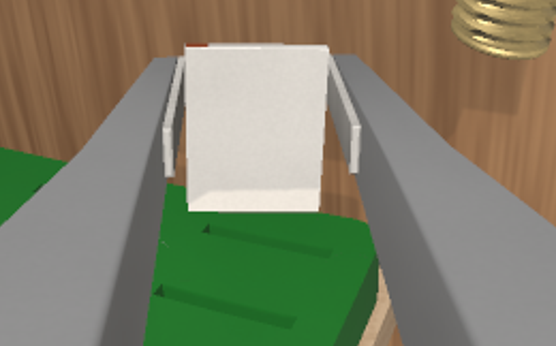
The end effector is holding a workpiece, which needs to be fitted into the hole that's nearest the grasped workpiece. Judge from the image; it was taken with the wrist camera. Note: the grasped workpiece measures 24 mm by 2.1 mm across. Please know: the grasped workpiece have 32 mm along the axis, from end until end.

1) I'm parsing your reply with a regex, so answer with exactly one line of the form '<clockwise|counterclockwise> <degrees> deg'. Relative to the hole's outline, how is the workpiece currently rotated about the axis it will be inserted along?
counterclockwise 24.7 deg

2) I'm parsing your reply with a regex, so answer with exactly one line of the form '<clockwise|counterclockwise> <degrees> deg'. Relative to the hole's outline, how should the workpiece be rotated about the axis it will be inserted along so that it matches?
clockwise 24.7 deg

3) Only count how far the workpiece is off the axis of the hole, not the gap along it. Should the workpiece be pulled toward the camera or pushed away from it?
pulled

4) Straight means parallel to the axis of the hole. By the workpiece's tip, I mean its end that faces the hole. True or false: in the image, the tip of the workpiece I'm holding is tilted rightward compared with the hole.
False

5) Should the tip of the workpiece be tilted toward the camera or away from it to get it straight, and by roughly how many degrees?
Away from the camera, 3.6°

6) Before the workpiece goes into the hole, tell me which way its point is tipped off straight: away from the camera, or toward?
Toward

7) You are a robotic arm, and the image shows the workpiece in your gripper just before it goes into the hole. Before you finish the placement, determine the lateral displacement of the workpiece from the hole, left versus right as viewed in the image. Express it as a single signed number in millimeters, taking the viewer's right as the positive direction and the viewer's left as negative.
-2 mm
